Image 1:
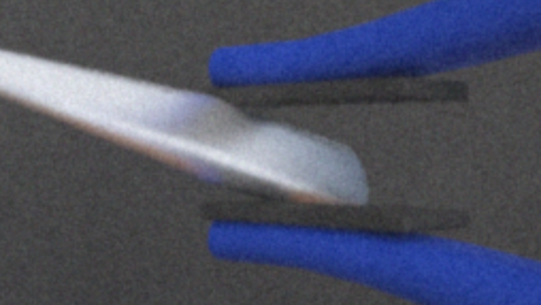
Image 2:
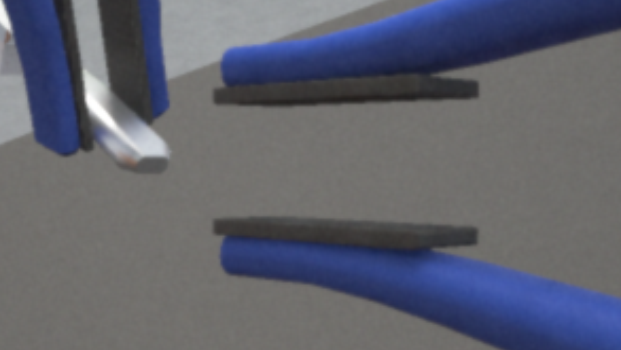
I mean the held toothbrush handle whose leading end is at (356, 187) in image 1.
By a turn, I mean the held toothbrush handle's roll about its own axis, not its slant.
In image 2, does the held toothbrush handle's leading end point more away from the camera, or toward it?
Toward
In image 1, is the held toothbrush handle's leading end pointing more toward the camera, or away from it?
Away
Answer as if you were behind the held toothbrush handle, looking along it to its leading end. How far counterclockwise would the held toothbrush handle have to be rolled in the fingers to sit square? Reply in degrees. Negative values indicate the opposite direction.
-18
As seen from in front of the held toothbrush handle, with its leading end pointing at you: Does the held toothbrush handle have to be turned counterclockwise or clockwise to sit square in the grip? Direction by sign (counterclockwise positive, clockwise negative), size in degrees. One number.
18
